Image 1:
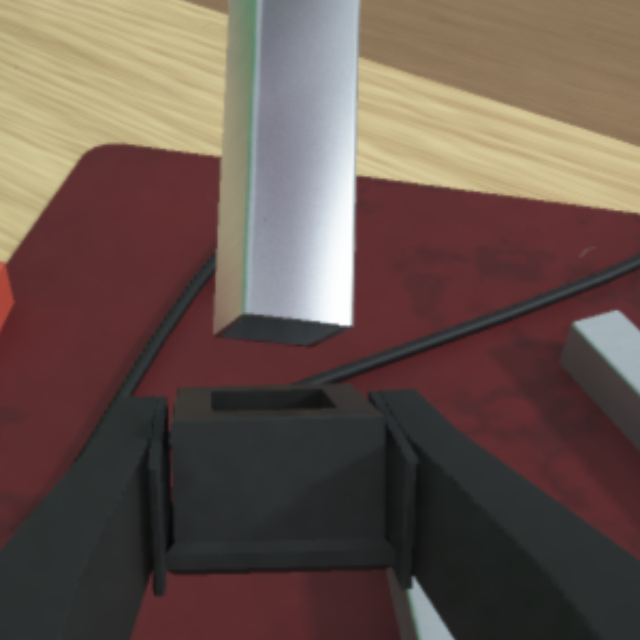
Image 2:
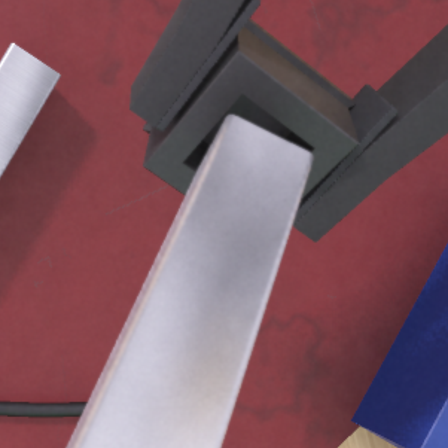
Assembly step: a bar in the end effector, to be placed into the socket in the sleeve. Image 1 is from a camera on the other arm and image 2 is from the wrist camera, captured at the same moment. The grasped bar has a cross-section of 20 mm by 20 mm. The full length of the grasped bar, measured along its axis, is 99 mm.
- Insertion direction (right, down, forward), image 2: [0.14, -0.57, 0.81]

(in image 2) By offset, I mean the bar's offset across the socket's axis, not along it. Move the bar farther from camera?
Yes

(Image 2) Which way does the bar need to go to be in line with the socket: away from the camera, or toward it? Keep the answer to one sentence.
It needs to go away from the camera.

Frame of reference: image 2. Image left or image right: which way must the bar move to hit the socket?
Image left

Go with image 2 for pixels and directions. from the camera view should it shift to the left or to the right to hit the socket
to the left
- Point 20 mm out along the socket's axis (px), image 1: (268, 289)

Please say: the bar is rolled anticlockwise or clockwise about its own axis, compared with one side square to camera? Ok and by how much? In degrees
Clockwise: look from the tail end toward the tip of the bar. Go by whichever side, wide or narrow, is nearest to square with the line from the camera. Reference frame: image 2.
Clockwise, 8°

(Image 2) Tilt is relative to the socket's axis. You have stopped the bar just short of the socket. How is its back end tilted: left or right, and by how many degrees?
Left, 15°
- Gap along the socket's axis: 13 mm

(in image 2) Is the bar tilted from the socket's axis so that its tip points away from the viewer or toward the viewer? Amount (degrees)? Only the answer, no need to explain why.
Toward, 11°
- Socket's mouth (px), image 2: (247, 155)
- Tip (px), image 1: (280, 331)
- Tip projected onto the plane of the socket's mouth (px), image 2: (250, 141)
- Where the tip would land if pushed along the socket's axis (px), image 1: (281, 402)
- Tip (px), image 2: (252, 166)
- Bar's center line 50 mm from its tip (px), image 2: (182, 341)
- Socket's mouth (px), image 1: (270, 399)
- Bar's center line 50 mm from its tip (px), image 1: (289, 70)

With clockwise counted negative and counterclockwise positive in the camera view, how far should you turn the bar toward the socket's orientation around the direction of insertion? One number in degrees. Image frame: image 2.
-15°

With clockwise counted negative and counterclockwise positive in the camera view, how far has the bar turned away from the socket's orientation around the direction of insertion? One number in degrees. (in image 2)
+15°
